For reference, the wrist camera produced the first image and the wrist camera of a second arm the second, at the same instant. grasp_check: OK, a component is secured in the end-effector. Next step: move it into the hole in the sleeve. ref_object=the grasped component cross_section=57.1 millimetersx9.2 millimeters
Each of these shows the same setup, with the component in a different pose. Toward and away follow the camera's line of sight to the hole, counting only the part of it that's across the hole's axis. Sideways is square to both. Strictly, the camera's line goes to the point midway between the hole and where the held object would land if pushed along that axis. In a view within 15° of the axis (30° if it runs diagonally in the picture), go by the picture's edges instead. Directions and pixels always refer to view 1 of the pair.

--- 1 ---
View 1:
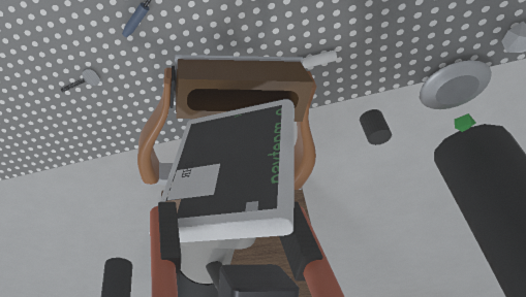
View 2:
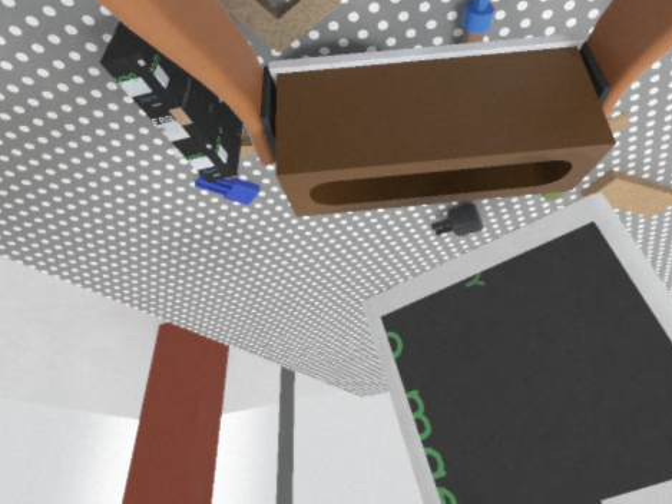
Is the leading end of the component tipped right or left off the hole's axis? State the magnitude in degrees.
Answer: 13° right
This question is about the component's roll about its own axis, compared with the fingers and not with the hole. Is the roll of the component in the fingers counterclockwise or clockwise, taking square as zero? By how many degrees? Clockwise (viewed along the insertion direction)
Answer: 25° counterclockwise
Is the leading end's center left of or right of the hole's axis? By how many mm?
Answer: 4.5 mm left
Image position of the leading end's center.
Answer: (237, 116)
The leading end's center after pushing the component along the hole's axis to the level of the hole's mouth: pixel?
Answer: (233, 101)

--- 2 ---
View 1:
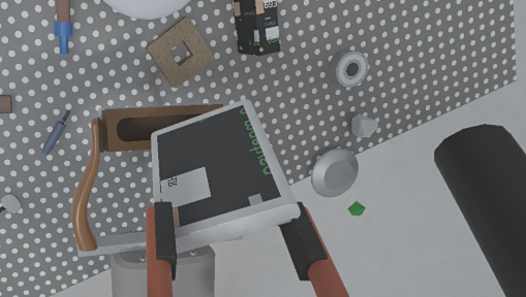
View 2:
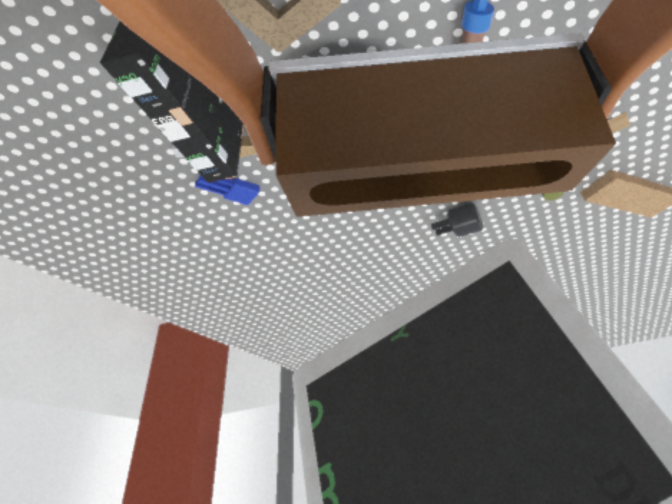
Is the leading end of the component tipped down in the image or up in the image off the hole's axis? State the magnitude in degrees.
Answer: 31° up
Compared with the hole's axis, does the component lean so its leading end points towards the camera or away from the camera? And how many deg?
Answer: 10° away
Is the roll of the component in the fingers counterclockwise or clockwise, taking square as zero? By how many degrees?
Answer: 23° counterclockwise
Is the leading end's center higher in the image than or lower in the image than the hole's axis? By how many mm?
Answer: 3.7 mm higher
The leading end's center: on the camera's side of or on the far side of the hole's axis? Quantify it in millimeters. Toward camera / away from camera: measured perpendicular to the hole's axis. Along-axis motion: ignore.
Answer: 11.1 mm to the far side
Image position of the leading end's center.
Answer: (200, 122)
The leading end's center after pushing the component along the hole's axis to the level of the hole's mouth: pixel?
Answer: (185, 122)

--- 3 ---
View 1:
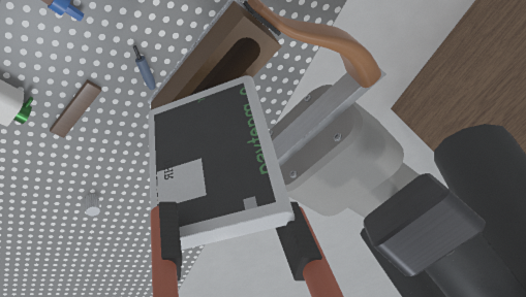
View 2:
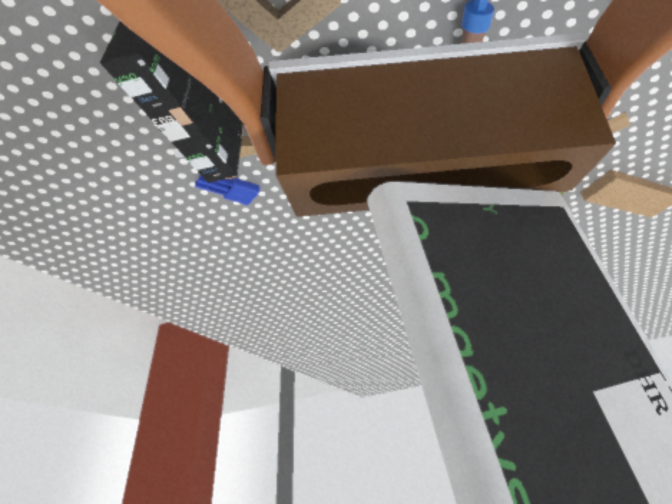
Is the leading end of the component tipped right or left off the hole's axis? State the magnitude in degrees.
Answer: 3° right
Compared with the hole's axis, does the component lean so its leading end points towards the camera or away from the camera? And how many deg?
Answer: 12° towards
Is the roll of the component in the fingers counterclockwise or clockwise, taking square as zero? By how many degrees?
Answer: 26° counterclockwise
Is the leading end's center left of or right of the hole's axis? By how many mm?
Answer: 8.0 mm left
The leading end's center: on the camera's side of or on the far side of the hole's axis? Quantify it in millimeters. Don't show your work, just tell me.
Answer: 2.5 mm to the far side
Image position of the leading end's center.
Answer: (199, 99)
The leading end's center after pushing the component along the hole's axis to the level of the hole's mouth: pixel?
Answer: (198, 96)
